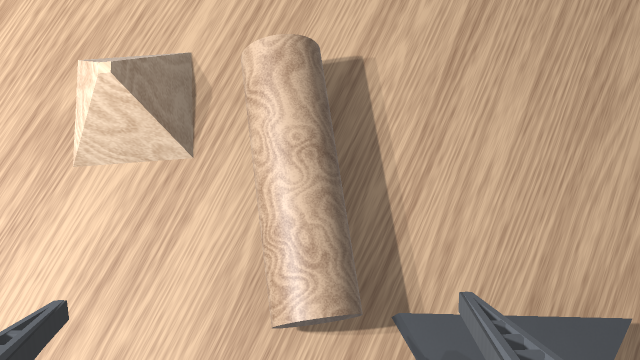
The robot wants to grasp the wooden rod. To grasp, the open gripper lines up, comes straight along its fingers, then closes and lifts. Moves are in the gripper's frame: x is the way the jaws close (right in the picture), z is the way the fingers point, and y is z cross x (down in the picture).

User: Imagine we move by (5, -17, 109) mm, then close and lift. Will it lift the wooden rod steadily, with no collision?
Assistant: No

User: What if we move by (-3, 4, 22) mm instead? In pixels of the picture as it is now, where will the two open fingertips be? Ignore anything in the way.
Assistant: (91, 287) and (430, 280)
